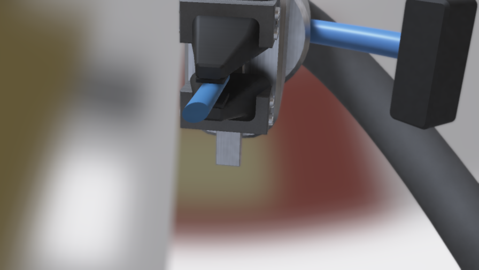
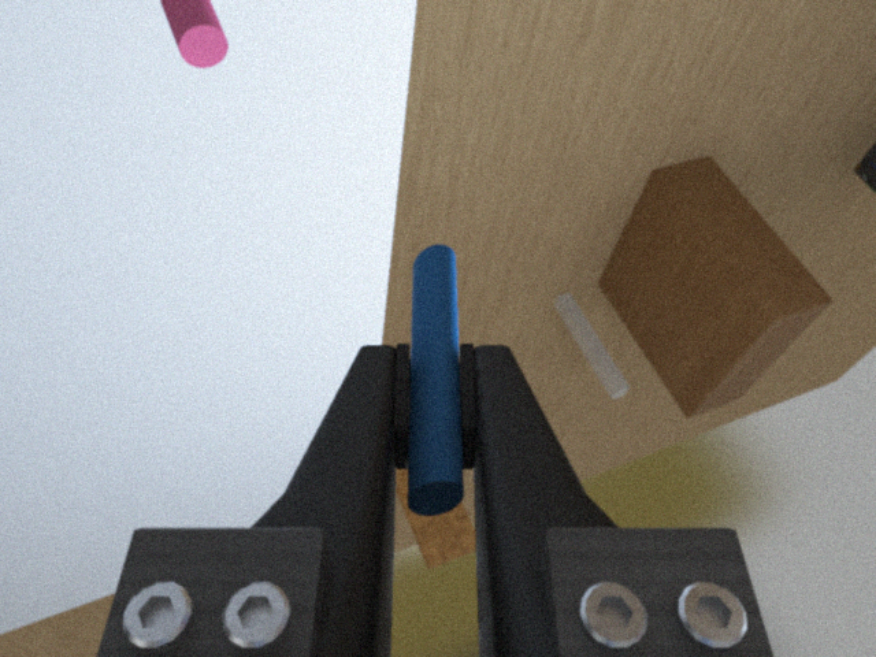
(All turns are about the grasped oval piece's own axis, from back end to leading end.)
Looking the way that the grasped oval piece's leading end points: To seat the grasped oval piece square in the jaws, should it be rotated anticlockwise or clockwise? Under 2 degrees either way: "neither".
anticlockwise

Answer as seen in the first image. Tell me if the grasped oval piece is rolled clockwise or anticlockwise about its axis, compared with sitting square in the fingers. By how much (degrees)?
24 degrees anticlockwise

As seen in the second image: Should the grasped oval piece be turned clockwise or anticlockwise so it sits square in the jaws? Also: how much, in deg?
24 degrees anticlockwise
